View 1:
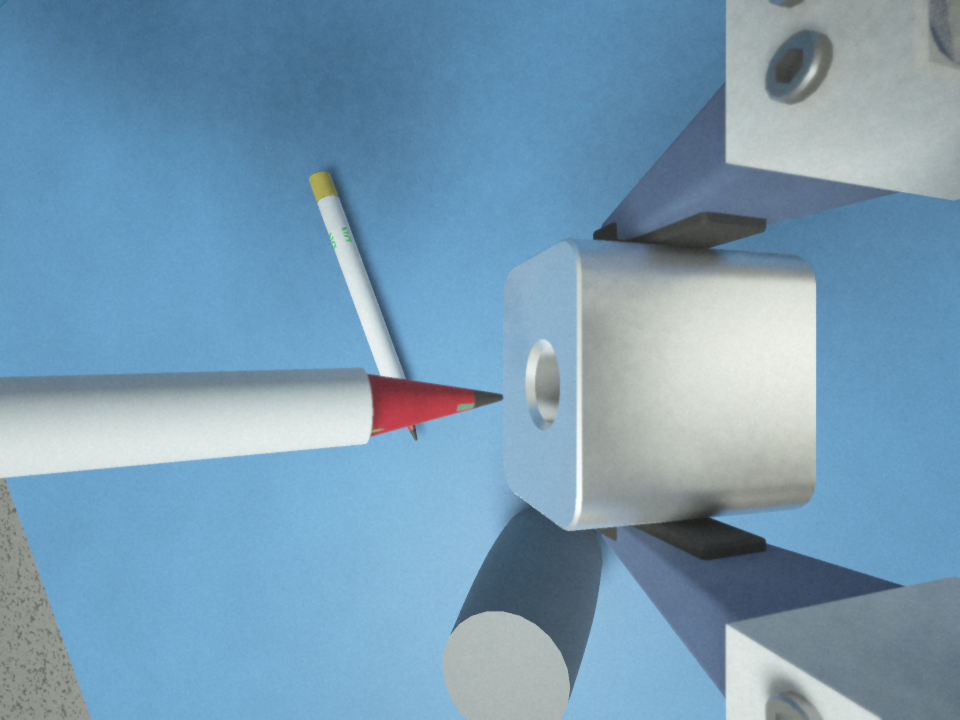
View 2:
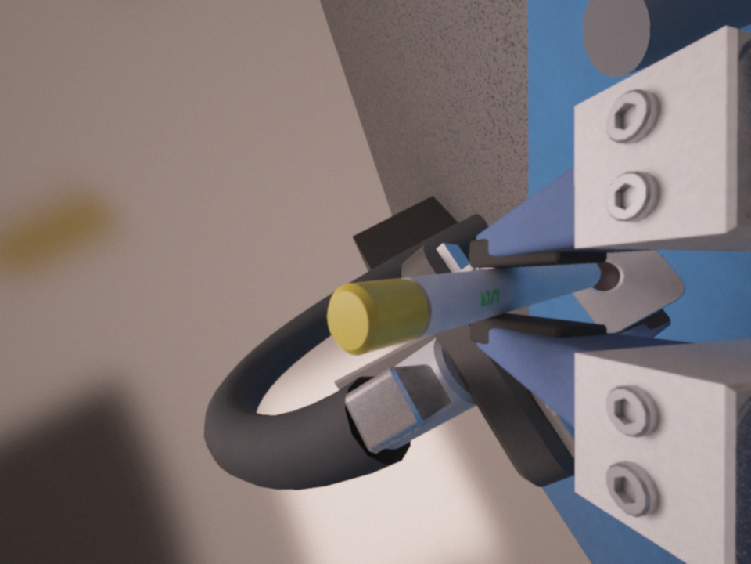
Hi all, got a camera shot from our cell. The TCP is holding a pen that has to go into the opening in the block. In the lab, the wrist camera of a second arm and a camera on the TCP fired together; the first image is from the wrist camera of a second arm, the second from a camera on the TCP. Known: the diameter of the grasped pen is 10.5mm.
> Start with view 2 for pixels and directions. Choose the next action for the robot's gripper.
Tilt the pen's tail end 10 degrees right and 5 degrees up in the image, pivoting on its leading end. Shift the pen 2 mm down in the image. Then push it straight in.
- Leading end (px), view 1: (501, 397)
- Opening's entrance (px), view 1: (541, 384)
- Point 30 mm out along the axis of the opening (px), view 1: (345, 386)
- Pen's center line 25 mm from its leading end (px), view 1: (339, 406)
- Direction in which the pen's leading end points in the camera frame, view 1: [0.89, -0.03, 0.45]
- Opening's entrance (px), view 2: (602, 276)
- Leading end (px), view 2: (600, 270)
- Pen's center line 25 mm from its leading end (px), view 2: (581, 274)
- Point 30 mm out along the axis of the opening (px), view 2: (596, 273)
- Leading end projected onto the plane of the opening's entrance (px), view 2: (601, 271)
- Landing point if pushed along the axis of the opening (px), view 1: (539, 396)
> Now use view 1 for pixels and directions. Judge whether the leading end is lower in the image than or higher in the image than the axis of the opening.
Lower
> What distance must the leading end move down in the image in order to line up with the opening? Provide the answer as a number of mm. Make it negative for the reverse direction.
-2
